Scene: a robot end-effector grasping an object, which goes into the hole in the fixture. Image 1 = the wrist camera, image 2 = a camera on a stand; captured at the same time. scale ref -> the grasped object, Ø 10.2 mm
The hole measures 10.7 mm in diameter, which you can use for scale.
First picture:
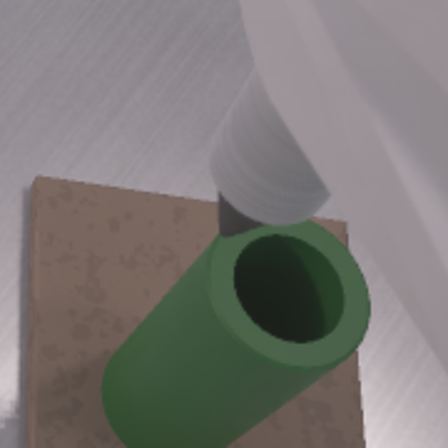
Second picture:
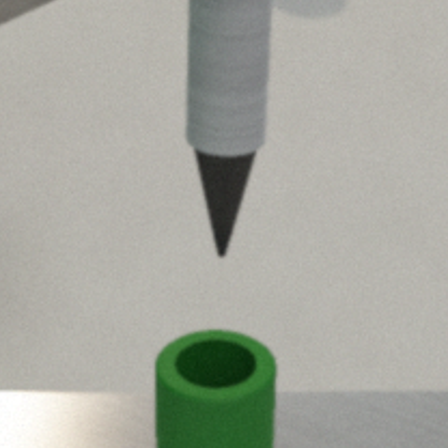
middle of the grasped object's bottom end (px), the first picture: (224, 232)
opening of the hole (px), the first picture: (288, 287)
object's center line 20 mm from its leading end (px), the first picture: (276, 157)
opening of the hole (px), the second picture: (215, 363)
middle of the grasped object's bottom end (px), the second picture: (221, 255)
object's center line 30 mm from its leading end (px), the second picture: (229, 45)
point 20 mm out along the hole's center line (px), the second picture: (217, 234)
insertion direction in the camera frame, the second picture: [-0.03, 0.84, 0.54]
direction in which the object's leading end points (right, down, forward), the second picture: [-0.05, 0.86, 0.51]
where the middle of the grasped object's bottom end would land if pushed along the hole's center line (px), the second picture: (220, 323)
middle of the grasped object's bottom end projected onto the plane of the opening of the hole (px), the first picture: (195, 265)
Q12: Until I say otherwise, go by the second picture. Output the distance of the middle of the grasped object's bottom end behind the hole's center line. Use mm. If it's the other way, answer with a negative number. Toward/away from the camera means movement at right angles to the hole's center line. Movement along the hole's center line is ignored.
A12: +9
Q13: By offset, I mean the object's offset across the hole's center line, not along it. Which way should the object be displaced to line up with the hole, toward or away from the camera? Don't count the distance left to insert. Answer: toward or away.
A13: toward
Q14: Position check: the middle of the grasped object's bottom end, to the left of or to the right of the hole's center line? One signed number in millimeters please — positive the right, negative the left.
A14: +1
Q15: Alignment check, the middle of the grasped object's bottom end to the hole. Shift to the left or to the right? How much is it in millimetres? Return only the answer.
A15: left, 1 mm
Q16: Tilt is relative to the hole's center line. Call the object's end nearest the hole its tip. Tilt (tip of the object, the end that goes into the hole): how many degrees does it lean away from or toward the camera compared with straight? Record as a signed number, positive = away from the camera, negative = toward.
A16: -2°
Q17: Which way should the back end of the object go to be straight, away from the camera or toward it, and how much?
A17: Toward the camera, 2 degrees.
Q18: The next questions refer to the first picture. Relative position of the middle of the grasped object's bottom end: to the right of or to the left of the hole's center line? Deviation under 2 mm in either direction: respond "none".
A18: left
